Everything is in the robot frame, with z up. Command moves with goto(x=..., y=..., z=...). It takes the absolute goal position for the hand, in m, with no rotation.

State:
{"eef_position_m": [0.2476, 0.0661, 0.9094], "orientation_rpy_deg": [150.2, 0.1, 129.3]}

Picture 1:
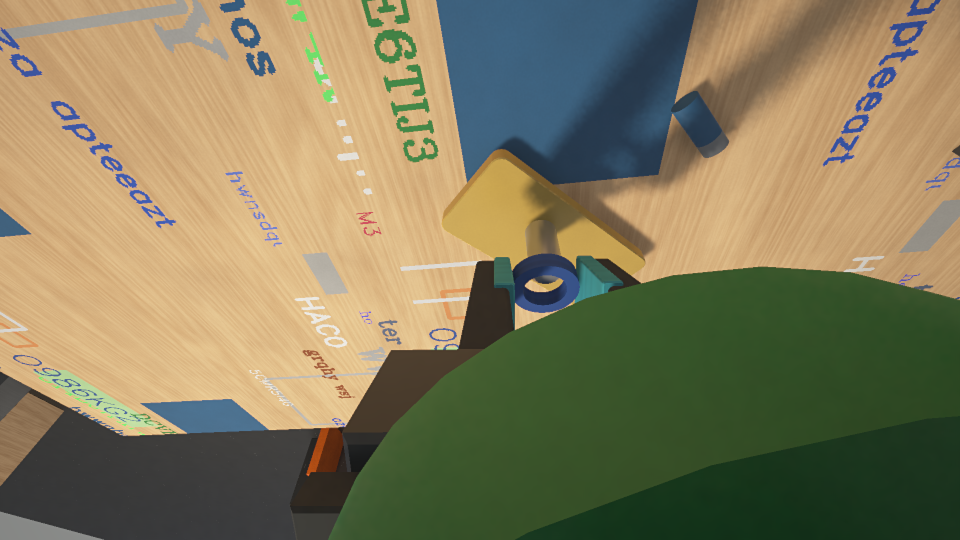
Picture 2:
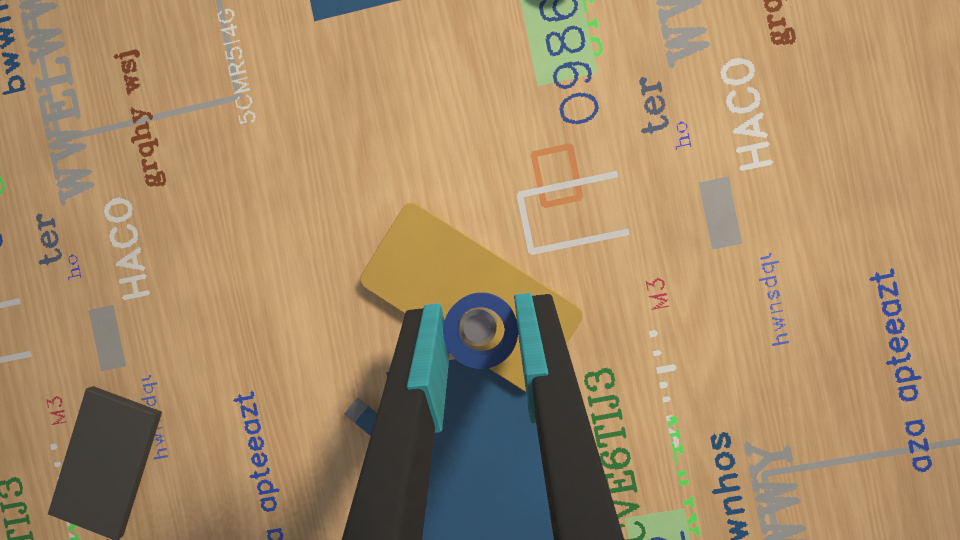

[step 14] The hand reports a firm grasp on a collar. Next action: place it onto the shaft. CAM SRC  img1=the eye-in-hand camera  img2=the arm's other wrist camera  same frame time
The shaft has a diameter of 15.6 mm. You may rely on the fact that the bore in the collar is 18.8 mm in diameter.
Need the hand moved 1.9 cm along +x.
goto(x=0.2666, y=0.0661, z=0.9094)
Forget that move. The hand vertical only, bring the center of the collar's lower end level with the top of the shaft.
goto(x=0.2476, y=0.0661, z=0.9080)
